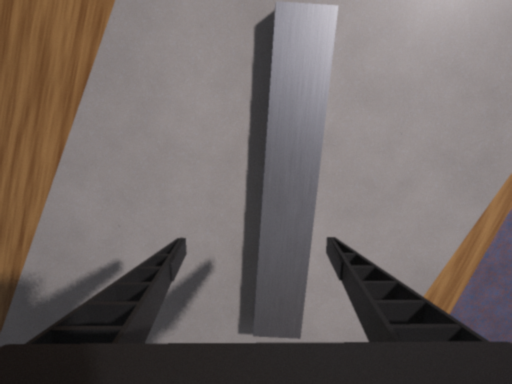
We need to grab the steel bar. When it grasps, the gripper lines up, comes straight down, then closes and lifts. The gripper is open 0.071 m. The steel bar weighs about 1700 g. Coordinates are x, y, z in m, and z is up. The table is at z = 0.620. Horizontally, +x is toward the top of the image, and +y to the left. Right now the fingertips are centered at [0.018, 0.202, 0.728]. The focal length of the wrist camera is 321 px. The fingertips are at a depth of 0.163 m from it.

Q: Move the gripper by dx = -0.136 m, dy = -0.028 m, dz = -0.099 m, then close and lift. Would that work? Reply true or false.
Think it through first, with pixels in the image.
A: Open fingertips: [247, 337] and [325, 337]
Their height above the table: 0.009 m
Way in: clear.
Between the pads: nothing. They close 0.004 m to the side of it.
Answer: false

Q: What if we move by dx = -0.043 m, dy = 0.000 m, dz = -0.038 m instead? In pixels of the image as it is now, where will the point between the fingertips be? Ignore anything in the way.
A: [256, 281]

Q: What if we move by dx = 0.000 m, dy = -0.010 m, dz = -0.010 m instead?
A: [274, 237]

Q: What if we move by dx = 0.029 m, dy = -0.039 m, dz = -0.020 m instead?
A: [328, 180]

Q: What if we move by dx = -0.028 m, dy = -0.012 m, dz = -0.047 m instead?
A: [274, 254]
